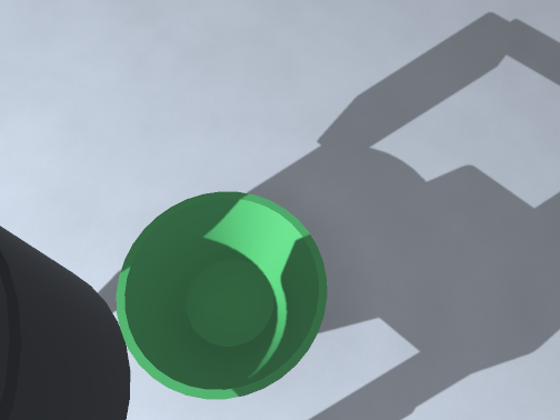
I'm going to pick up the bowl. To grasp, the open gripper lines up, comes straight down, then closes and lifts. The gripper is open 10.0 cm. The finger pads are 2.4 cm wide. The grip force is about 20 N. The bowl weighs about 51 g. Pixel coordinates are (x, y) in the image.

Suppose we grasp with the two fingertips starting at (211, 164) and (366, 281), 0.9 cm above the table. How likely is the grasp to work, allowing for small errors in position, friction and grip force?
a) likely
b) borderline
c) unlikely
c
